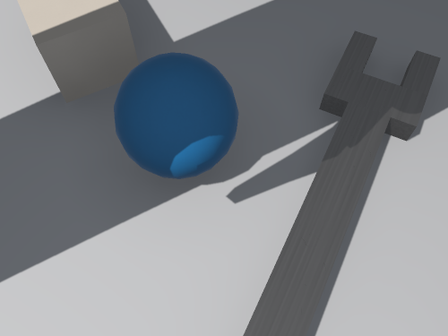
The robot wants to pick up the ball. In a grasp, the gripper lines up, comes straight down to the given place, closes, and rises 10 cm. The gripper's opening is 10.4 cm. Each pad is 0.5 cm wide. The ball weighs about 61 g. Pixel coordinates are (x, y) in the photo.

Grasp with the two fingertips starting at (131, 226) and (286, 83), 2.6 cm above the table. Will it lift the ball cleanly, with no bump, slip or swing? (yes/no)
no
